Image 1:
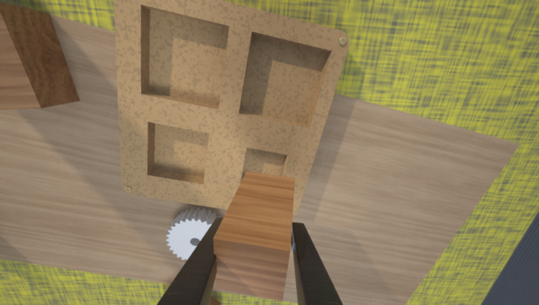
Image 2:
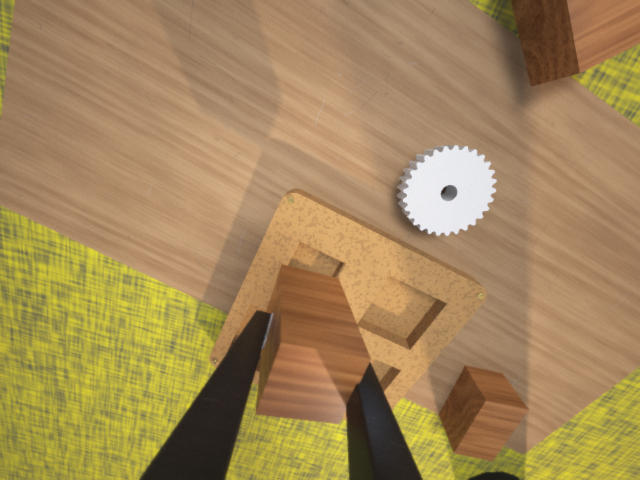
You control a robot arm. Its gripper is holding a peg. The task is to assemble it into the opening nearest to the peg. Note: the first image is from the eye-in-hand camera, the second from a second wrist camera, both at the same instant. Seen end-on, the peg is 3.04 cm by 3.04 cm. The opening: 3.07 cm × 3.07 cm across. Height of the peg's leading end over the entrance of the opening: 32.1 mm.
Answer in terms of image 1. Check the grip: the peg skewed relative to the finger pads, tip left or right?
right
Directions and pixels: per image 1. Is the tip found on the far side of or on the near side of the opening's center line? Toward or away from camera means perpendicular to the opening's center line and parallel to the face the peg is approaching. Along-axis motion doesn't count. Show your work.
Image 1: tip at [268, 194], opening at [263, 170]
Image 2: tip at [301, 296], opening at [311, 272]
Let g be the gap along the axis, d the offset away from image 1's camera, and s the offset to the right in image 1
s ≈ 3.1 mm
In image 1 it looks 15.9 mm out along the axis: 0.44 g + 0.9 d - 0.02 s = 15.9
In image 2 it looks 12.9 mm out along the axis: 0.46 g - 0.88 d - 0.08 s = 12.9
Solving: g = 32.3 mm, d = 1.9 mm
Final answer: far side
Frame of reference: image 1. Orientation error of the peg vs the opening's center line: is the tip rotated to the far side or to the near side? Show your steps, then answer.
Tip at [268, 194]
50 mm back along its center line: [252, 260]
If it were straight, that would be at [271, 258]
The difference has a component of 2.9 px to the far side
At about 1.72 px/mm, that's 2.9 / 1.72 = 1.7 mm
Its back end leans asin(1.7 / 50) = 2° that way, so its tip points to the near side
Final answer: near side
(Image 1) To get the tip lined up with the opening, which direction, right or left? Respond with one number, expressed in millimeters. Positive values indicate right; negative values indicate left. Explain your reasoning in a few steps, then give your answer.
Tip at [268, 194], opening at [263, 170]
Gap along the axis ≈ 32.1 mm
Pushed straight in, it lands at [267, 172]
Its miss has a component of 4.0 px right
Scale that way ≈ 1.28 px/mm
Offset = 4.0 / 1.28 = 3.1 mm
Final answer: -3.1
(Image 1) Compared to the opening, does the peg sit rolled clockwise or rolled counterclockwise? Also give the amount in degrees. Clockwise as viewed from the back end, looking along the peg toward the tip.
counterclockwise, 8 degrees
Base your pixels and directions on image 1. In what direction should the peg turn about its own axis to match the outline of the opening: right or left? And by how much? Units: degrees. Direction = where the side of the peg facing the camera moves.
right, 8 degrees
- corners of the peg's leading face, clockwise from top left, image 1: [246, 171], [295, 177], [289, 217], [245, 210]
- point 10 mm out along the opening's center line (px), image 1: [263, 176]
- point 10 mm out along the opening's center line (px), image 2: [310, 280]
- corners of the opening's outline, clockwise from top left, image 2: [299, 242], [344, 263], [321, 301], [279, 281]
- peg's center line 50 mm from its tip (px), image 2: [311, 374]
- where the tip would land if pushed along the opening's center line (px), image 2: [307, 269]
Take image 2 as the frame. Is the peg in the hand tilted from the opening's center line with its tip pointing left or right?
left
